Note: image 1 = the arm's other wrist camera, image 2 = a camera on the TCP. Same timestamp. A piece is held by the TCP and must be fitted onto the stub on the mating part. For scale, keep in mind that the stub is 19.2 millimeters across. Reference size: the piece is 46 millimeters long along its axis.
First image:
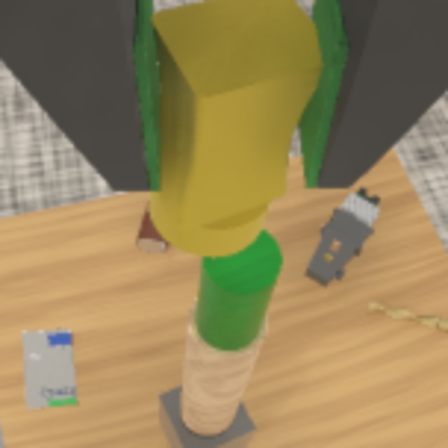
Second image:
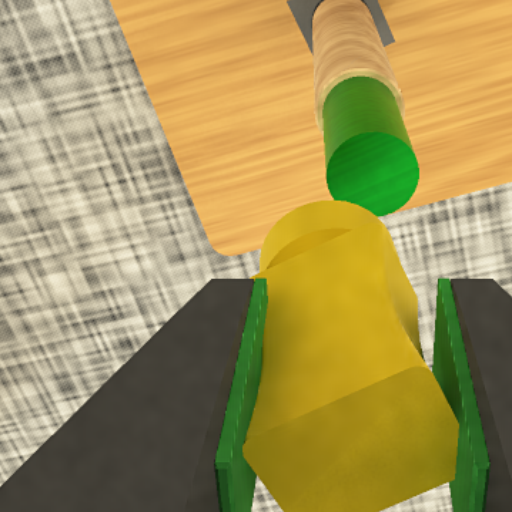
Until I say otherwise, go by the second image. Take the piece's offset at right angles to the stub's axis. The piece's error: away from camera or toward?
Away from the camera.
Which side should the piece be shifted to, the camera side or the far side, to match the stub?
The camera side, 2.1 mm.
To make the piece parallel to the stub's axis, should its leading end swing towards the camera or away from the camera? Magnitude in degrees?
0°
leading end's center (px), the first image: [207, 205]
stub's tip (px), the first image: [242, 257]
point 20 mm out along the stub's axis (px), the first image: [251, 214]
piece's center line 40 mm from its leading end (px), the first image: [238, 65]
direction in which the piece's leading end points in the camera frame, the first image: [-0.12, 0.61, 0.78]
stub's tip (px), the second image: [372, 175]
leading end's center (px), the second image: [328, 261]
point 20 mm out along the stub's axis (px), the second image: [381, 219]
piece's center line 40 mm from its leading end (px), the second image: [356, 419]
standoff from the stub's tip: 28.7 mm
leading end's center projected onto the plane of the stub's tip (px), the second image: [324, 191]
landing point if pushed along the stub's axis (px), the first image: [200, 269]
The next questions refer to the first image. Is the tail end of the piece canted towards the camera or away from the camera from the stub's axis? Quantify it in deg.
away, 1°
